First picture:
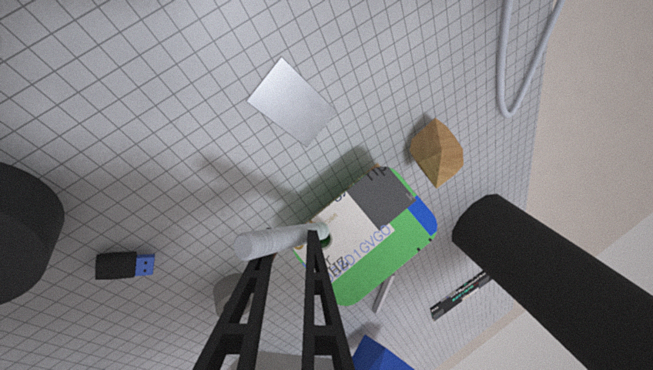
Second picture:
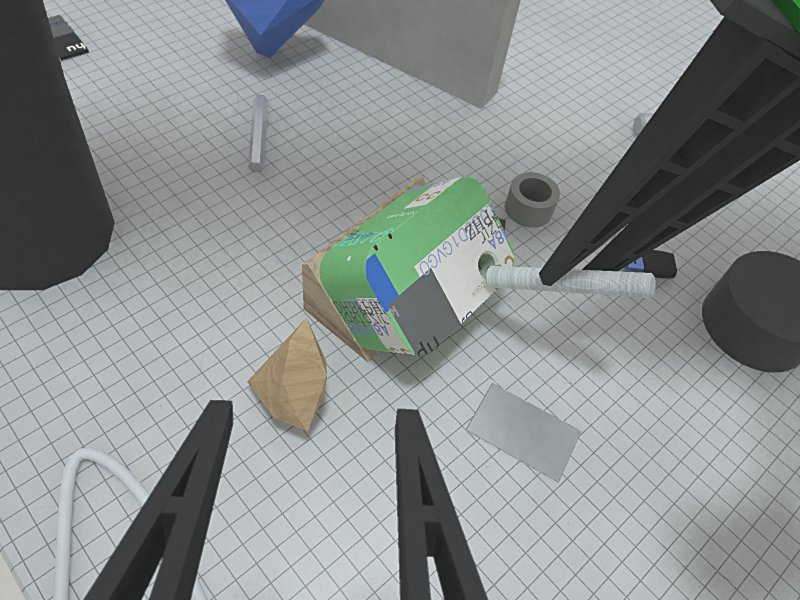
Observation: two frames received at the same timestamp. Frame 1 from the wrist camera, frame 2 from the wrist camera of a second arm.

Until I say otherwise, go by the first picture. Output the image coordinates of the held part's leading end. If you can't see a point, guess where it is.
[321, 230]
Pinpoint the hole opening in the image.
[321, 239]
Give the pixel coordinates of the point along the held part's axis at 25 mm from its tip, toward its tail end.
[303, 234]
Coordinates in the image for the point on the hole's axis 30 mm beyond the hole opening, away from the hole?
[317, 248]
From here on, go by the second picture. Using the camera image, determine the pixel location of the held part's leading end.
[489, 276]
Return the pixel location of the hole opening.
[488, 265]
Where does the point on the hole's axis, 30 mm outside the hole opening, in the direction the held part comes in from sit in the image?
[536, 262]
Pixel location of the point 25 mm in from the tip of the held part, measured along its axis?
[539, 279]
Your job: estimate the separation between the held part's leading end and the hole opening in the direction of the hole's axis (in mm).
1
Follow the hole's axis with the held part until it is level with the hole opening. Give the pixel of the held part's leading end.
[487, 276]
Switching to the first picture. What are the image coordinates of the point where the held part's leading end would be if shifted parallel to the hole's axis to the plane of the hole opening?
[321, 230]
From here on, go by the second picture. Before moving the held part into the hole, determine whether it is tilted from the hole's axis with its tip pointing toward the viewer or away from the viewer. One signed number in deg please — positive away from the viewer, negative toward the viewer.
-18
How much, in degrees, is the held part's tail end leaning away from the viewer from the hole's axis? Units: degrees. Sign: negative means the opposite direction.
+18
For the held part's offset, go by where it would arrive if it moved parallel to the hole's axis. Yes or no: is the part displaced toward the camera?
Yes
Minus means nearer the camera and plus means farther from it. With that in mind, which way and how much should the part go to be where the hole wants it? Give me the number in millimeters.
+1 mm
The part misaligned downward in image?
Yes
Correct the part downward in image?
No
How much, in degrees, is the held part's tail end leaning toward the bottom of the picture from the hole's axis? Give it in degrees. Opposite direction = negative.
+5
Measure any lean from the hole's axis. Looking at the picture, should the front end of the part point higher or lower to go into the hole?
lower
